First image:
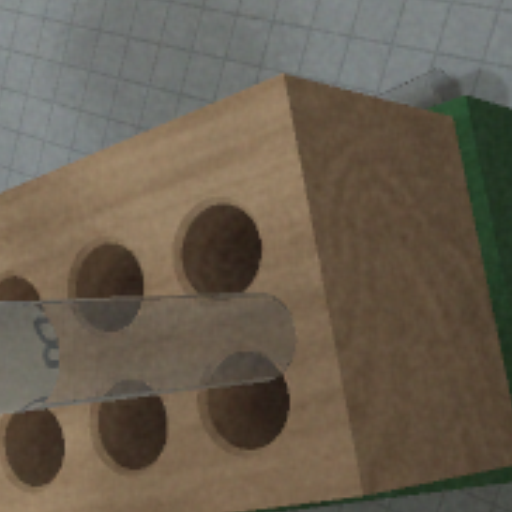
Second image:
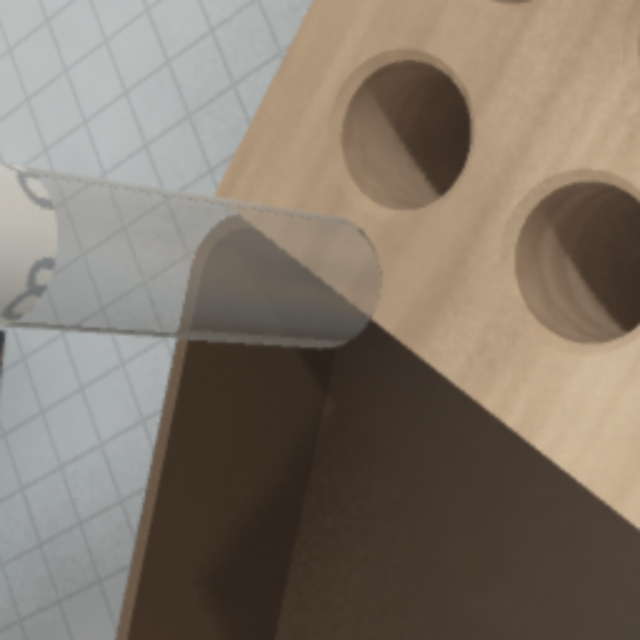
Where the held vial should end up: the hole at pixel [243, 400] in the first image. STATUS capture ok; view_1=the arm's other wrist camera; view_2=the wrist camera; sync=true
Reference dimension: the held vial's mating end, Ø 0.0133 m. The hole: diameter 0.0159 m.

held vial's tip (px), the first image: (262, 336)
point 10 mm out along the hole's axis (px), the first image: (205, 403)
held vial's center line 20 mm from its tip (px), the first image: (173, 343)
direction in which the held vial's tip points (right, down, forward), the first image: [0.74, -0.06, 0.68]
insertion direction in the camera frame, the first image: [0.70, -0.02, 0.71]
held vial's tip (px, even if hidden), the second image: (329, 282)
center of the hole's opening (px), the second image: (399, 134)
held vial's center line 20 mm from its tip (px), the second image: (207, 268)
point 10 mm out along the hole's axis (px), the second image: (345, 128)
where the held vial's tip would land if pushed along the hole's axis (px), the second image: (393, 282)
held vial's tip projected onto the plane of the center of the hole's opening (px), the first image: (305, 335)
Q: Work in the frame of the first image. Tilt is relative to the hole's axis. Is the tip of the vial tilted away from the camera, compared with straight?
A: No
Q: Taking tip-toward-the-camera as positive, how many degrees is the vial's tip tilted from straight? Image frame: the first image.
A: 3 degrees
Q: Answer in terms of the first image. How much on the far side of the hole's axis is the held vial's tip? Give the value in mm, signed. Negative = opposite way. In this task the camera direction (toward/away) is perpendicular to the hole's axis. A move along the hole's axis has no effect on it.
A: -12.2
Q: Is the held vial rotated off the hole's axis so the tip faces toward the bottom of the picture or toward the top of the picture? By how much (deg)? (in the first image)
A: 2° up
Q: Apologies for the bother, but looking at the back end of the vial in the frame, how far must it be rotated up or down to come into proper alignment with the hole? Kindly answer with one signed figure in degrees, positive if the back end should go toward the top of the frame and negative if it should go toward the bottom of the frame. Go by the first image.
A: +2°
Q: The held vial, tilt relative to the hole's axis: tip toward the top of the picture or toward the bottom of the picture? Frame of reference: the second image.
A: down
